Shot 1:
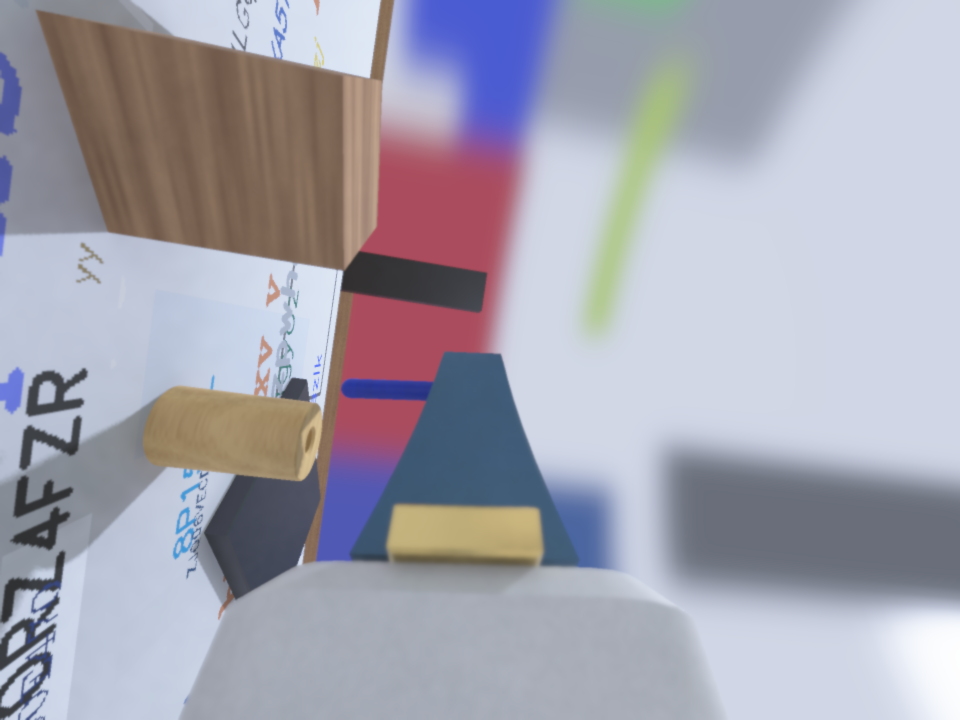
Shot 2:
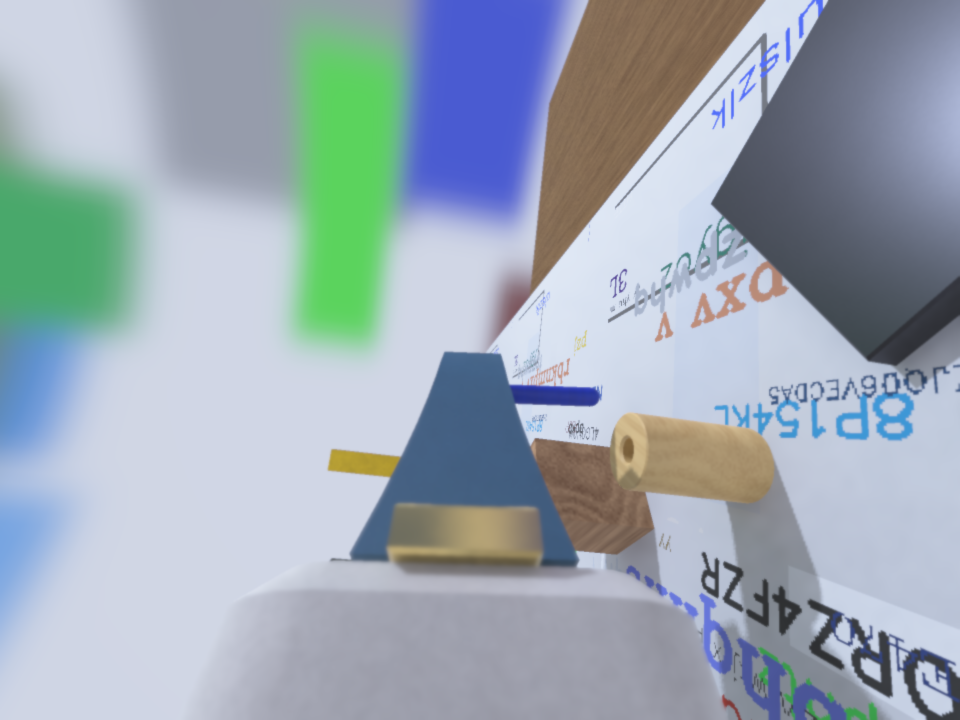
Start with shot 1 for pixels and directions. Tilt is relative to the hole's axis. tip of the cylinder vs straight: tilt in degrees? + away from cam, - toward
+6°
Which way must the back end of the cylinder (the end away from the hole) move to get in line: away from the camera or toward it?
Away from the camera
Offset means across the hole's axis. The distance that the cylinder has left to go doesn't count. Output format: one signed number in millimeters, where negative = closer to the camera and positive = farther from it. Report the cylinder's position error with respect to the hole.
12.8
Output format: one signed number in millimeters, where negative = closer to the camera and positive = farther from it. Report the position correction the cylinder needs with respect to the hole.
-12.8
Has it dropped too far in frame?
No
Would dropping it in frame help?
Yes
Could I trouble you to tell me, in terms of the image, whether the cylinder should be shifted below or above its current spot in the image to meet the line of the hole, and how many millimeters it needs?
Below, 16.9 mm
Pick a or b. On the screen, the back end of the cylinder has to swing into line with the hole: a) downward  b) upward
a
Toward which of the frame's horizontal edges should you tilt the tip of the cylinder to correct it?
Toward the top edge
